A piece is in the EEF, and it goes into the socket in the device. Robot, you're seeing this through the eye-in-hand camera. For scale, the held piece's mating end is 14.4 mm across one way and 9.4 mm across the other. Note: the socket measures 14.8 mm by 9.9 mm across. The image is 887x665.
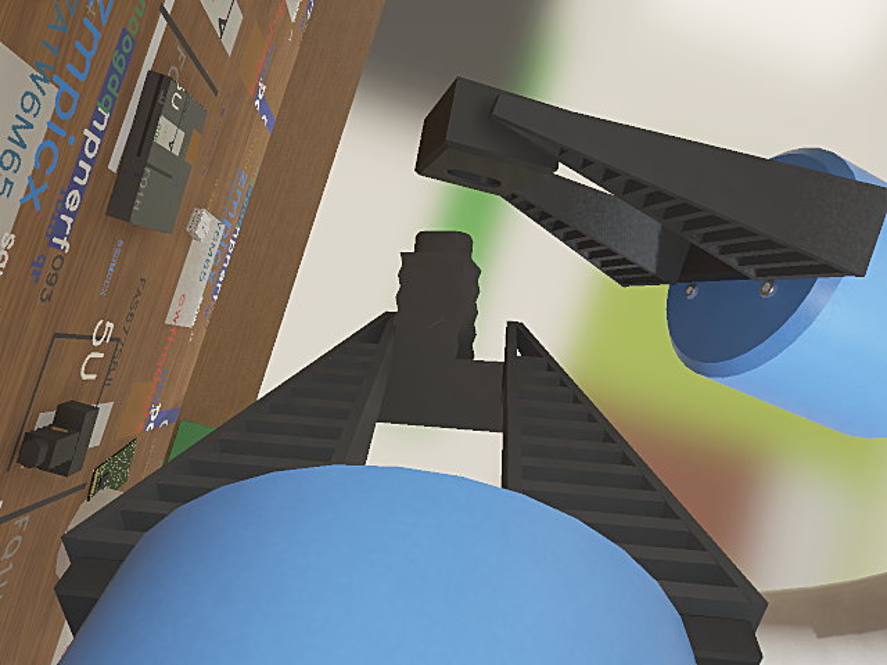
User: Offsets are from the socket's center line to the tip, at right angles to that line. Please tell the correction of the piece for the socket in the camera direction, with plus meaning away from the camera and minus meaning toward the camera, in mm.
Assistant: +12.2 mm
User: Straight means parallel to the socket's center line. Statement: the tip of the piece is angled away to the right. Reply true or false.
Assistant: false
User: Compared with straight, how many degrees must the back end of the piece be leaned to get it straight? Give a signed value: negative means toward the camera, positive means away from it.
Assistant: +8.8°
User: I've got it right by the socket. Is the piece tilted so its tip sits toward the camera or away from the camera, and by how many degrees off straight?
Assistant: Tip away from the camera, 8.8°
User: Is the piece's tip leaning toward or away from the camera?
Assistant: It's leaning away from the camera.
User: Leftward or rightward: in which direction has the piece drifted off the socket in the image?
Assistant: Leftward
